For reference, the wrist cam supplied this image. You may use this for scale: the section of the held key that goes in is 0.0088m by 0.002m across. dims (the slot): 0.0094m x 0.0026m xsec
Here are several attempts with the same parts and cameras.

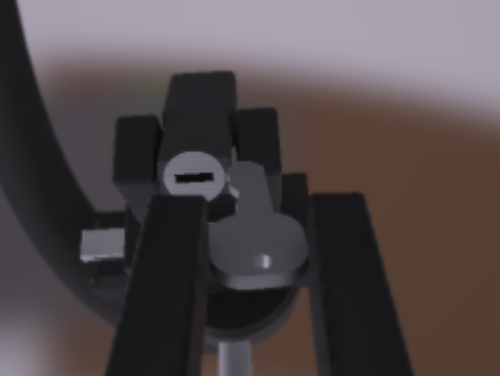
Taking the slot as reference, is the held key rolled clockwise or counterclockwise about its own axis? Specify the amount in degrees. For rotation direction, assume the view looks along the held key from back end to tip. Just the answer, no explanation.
3 degrees clockwise
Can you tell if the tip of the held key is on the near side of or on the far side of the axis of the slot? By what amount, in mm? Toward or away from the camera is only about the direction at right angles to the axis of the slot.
5 mm to the near side
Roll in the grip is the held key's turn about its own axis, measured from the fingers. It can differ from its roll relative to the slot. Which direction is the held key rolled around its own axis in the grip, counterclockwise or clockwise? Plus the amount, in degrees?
0 degrees
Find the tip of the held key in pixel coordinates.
[243, 164]
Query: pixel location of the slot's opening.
[194, 177]
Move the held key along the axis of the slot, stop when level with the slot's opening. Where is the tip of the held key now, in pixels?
[243, 164]
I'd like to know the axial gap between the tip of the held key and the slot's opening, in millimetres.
0

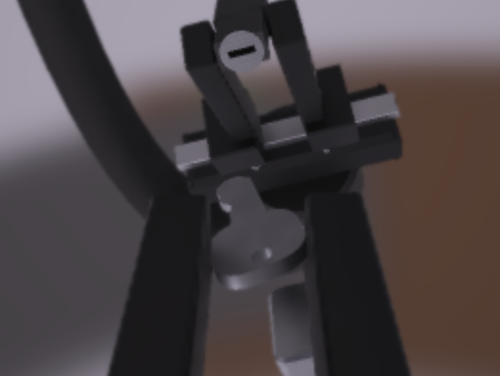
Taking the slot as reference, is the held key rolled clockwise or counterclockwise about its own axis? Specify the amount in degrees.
1 degree counterclockwise
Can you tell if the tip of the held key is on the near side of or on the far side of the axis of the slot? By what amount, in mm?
7 mm to the far side
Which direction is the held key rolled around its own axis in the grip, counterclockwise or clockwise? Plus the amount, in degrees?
17 degrees counterclockwise
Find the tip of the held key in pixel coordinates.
[231, 182]
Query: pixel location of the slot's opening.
[241, 51]
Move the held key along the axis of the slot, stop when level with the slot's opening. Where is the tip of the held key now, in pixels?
[237, 70]
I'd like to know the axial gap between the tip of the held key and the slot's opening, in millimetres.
68

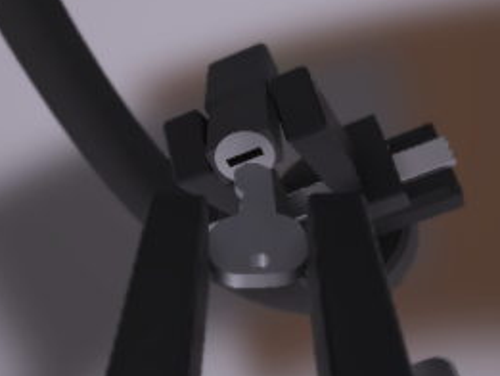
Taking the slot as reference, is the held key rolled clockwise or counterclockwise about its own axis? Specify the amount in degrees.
24 degrees clockwise
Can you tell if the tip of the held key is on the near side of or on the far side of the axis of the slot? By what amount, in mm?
0 mm
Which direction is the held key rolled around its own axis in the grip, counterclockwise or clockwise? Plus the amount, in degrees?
0 degrees
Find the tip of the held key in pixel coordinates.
[251, 166]
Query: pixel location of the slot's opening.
[244, 157]
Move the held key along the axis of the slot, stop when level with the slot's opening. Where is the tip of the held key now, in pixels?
[250, 156]
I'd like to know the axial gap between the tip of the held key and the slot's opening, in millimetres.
5

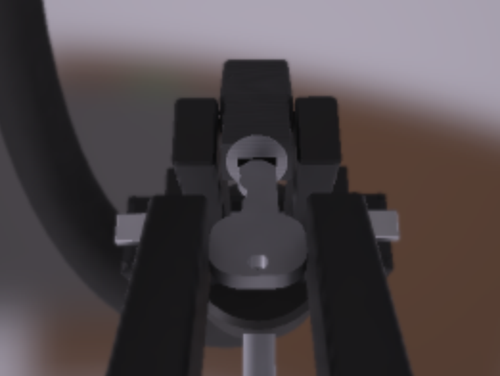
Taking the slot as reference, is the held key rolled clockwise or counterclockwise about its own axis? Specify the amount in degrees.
0 degrees
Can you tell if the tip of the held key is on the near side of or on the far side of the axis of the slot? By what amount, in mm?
0 mm
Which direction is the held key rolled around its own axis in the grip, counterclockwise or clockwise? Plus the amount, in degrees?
0 degrees
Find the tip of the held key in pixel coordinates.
[256, 163]
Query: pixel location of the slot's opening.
[256, 162]
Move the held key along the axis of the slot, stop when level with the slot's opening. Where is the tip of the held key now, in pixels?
[256, 162]
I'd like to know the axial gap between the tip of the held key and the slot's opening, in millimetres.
1

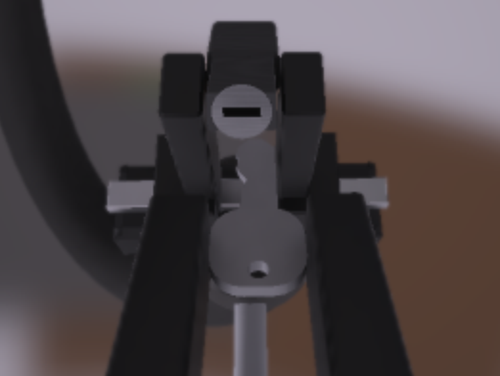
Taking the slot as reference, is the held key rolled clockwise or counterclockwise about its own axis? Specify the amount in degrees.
0 degrees
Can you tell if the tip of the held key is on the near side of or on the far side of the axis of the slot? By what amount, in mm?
4 mm to the far side
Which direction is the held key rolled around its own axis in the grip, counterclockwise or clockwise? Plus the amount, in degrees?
0 degrees
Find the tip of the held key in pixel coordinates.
[255, 141]
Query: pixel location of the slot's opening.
[241, 112]
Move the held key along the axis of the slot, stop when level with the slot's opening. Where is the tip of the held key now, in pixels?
[254, 125]
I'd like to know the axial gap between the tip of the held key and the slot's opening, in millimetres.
8

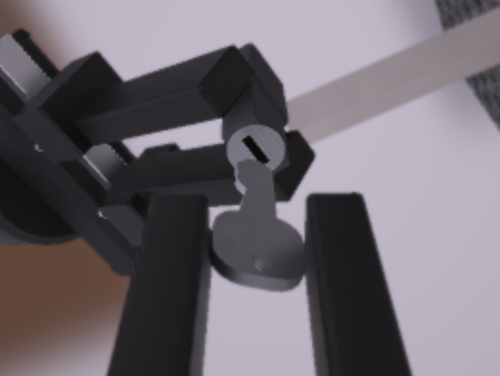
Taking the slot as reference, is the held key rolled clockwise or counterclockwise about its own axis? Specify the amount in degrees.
40 degrees counterclockwise
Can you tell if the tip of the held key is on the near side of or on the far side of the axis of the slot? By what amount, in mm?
2 mm to the near side
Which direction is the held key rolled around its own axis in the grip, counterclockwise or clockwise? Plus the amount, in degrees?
16 degrees clockwise
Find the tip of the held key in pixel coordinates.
[252, 163]
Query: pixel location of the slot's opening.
[255, 150]
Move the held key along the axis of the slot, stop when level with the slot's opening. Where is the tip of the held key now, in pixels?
[251, 143]
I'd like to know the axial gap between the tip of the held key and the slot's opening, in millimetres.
10

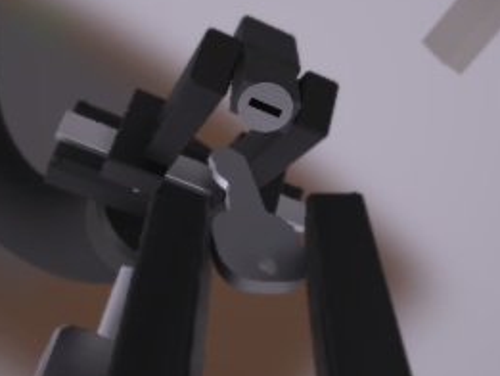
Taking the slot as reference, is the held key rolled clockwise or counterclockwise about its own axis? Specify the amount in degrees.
7 degrees counterclockwise
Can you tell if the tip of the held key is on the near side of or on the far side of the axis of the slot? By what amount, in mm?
0 mm
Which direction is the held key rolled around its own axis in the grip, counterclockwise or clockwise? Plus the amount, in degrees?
20 degrees clockwise
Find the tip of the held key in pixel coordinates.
[223, 150]
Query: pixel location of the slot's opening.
[265, 107]
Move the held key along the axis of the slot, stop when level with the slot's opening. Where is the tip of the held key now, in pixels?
[226, 106]
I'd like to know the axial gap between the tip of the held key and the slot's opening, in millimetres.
23

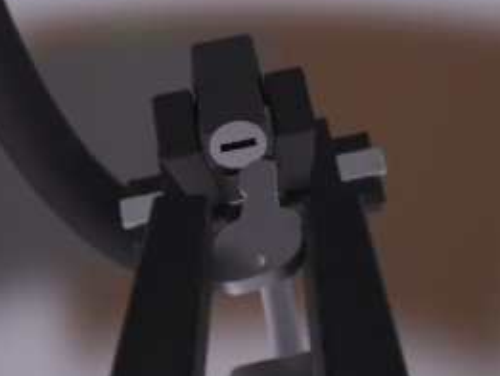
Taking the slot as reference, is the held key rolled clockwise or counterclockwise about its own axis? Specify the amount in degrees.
11 degrees counterclockwise
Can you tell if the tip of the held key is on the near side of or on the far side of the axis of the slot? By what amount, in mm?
2 mm to the near side
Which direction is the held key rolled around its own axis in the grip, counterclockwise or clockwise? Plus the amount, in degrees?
21 degrees counterclockwise
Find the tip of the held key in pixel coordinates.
[257, 163]
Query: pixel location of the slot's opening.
[238, 145]
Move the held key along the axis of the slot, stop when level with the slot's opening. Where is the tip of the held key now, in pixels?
[251, 135]
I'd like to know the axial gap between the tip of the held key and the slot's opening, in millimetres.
12
